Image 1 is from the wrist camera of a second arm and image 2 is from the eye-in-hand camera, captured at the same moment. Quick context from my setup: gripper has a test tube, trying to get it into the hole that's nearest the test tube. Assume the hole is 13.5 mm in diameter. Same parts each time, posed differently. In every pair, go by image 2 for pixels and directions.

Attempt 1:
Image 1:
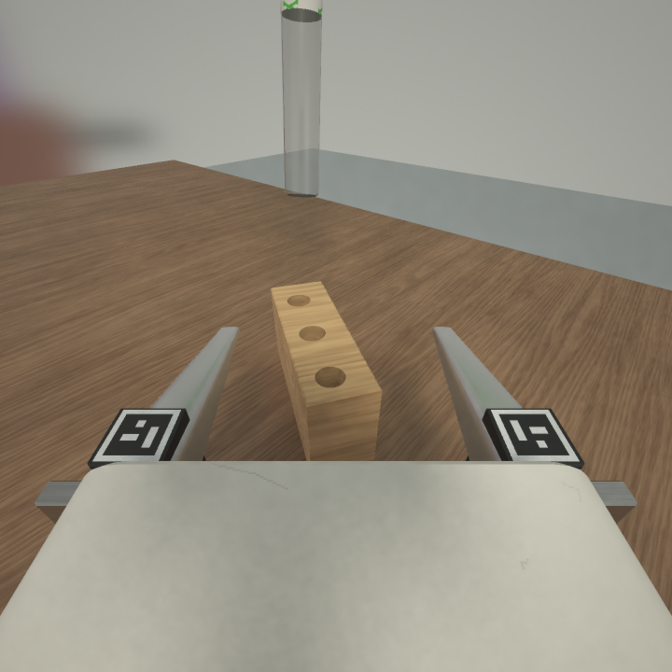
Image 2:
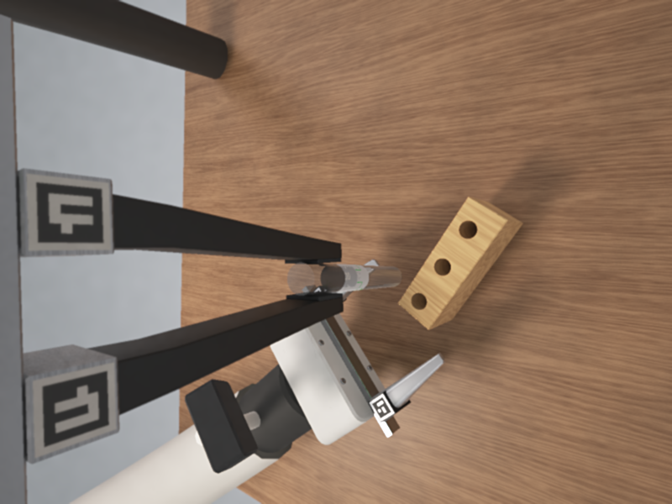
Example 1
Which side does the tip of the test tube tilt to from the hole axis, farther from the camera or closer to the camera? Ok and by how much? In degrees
9° farther
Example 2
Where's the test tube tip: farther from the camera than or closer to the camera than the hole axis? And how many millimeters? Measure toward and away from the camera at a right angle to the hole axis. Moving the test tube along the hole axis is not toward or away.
6 mm farther
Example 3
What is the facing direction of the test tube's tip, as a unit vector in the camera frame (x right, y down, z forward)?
[0.47, 0.05, 0.88]

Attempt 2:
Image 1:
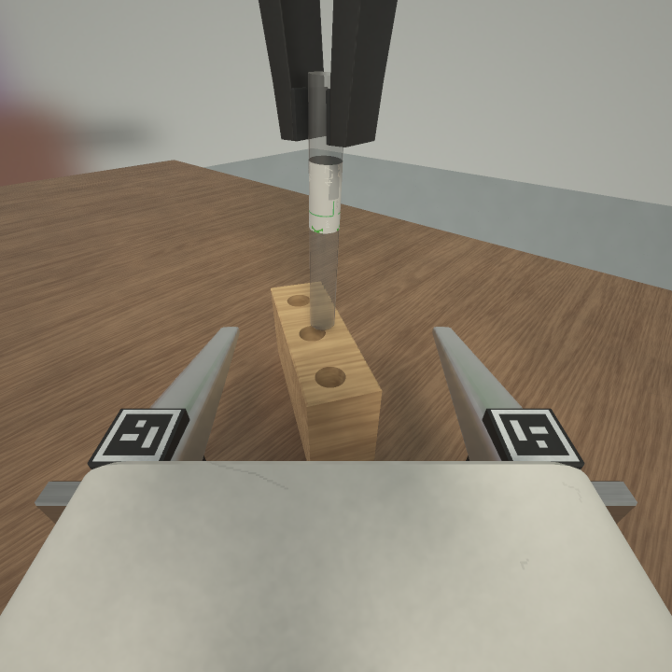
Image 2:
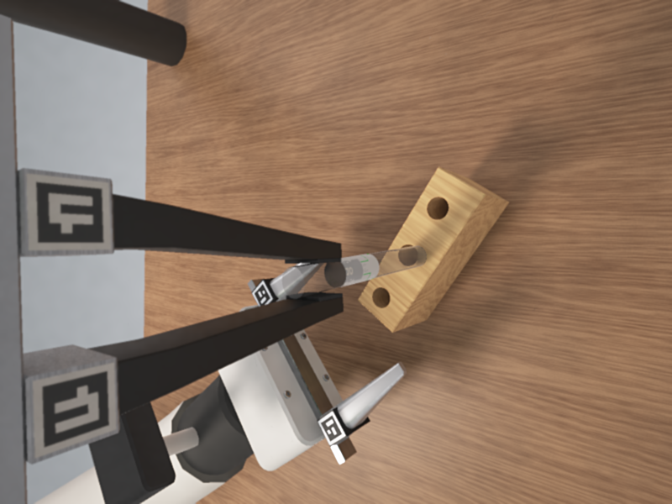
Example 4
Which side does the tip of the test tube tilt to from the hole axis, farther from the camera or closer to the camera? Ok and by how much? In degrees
2° closer
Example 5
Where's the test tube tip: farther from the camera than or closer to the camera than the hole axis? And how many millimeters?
7 mm closer
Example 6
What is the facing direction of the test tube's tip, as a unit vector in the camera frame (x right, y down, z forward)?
[0.63, -0.09, 0.77]

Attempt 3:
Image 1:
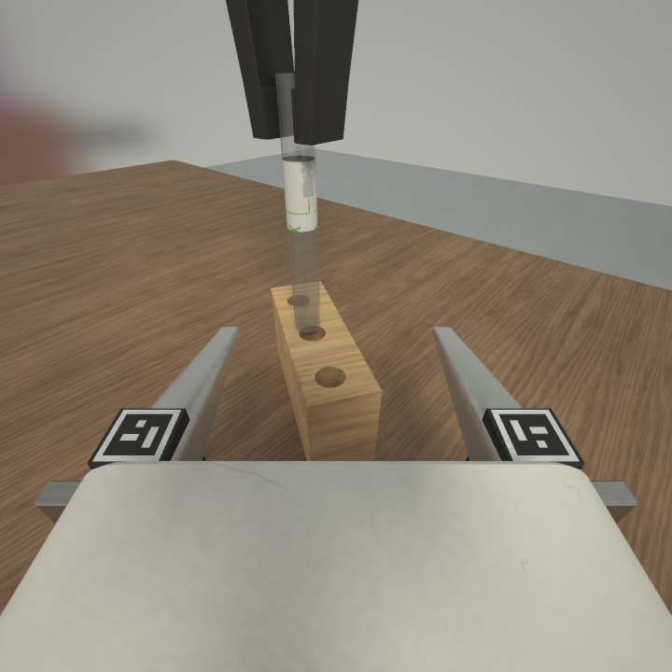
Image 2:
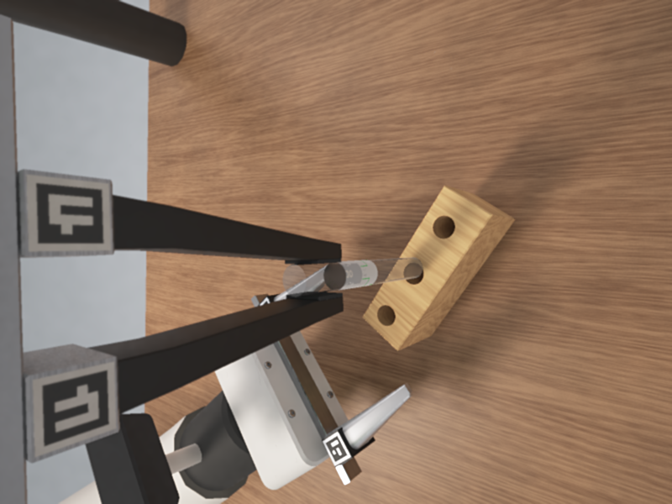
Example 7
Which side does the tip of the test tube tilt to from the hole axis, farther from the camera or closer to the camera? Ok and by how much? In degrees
0°
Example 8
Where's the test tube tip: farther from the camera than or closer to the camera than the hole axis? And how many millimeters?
1 mm closer
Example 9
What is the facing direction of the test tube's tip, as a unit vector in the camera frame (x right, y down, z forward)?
[0.61, -0.02, 0.79]
